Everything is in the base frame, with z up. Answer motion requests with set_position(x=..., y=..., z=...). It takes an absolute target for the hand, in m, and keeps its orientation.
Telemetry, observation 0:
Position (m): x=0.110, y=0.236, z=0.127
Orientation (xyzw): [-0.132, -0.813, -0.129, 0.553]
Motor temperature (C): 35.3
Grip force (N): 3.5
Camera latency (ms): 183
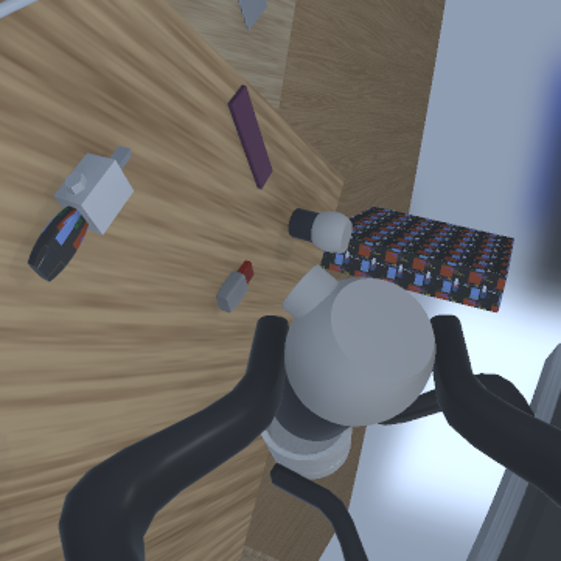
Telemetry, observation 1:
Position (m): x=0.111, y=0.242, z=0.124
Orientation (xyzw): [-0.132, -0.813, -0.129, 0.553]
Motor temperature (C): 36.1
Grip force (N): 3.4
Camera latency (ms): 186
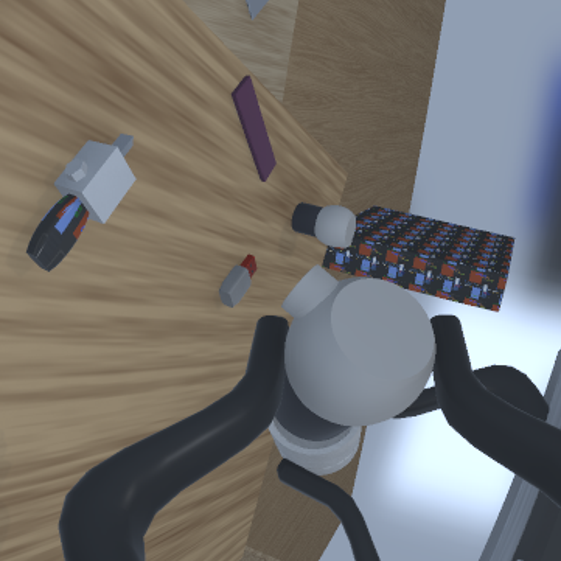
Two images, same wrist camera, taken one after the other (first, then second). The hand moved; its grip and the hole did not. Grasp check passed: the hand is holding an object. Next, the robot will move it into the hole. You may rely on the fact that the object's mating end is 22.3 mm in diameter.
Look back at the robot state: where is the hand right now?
x=0.111, y=0.242, z=0.124

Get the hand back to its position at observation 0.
set_position(x=0.110, y=0.236, z=0.127)

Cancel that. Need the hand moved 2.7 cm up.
set_position(x=0.111, y=0.242, z=0.151)
